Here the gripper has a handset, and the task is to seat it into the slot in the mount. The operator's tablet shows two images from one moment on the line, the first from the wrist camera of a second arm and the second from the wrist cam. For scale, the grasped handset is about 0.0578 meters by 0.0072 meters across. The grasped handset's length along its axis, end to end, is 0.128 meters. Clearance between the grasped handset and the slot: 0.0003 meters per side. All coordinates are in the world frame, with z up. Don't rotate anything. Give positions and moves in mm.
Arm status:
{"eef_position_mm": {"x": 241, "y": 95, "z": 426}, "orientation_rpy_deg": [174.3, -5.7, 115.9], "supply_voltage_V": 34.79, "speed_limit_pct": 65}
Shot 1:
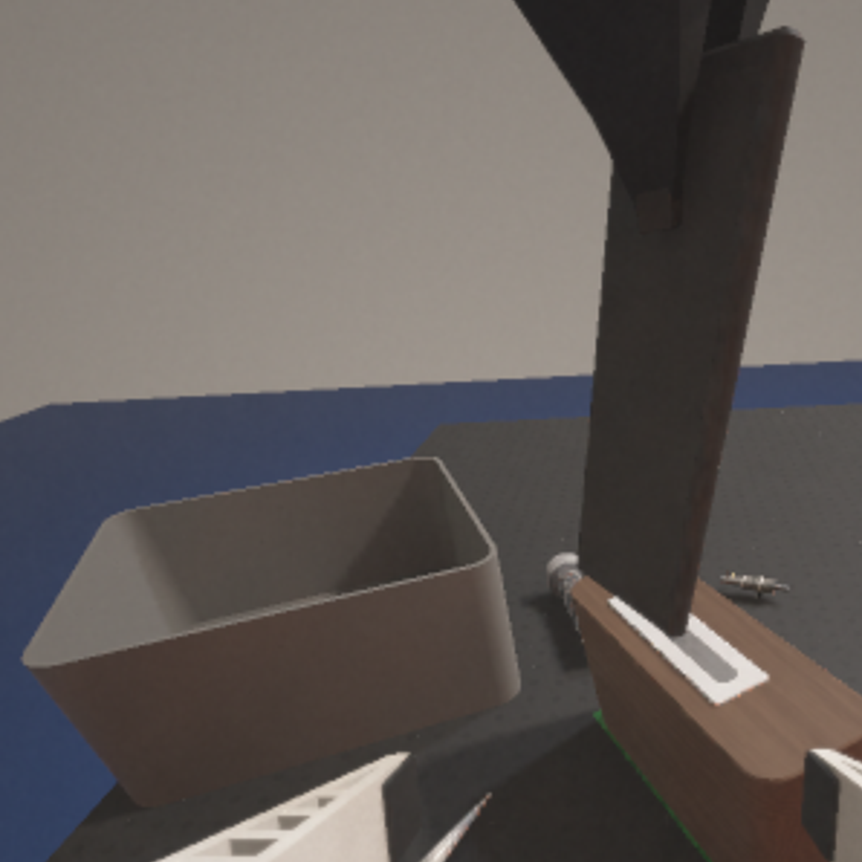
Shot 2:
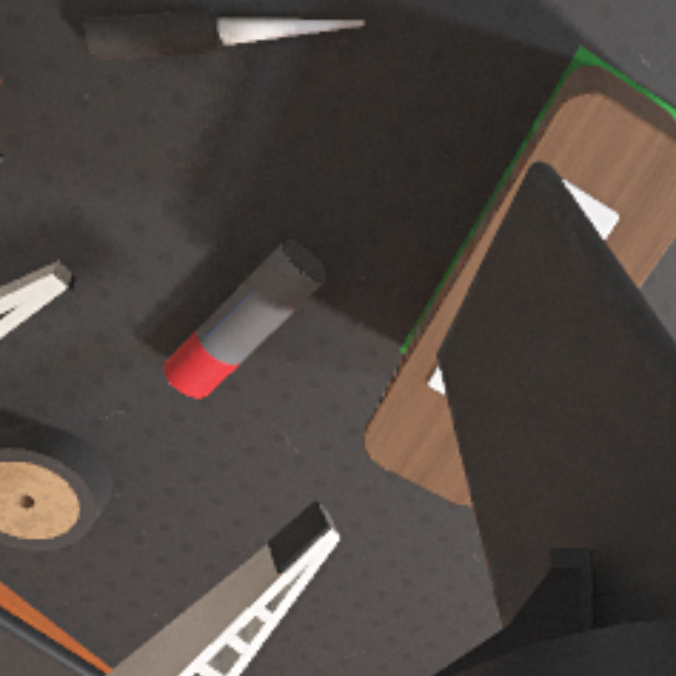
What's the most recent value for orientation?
[174.3, -5.7, 115.9]
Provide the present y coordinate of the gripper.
95 mm
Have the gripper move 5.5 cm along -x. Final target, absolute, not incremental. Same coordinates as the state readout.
{"x": 186, "y": 95, "z": 426}
